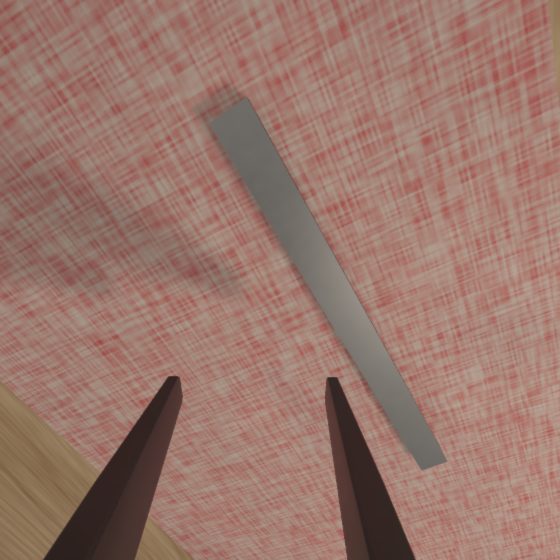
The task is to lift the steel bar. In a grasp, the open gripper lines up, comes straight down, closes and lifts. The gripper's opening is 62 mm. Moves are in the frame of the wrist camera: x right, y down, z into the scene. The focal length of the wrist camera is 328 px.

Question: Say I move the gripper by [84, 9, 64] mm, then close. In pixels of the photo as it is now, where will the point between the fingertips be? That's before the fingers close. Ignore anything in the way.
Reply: [395, 368]

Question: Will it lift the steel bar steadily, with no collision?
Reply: No.
